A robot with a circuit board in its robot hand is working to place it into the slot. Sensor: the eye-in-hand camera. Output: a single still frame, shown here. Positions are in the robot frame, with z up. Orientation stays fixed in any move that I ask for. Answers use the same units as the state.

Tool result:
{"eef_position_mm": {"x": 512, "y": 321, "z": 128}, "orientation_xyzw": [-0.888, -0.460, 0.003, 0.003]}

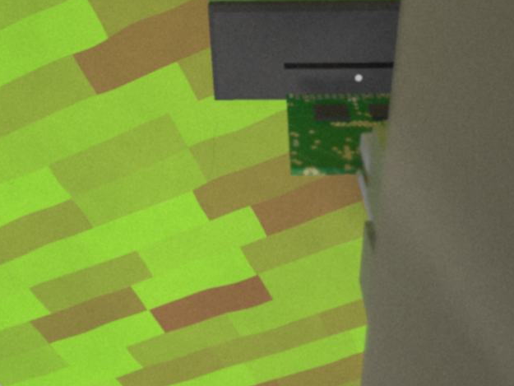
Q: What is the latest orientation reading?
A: [-0.888, -0.460, 0.003, 0.003]

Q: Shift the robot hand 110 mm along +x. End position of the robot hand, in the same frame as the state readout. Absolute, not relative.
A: {"x": 622, "y": 321, "z": 128}
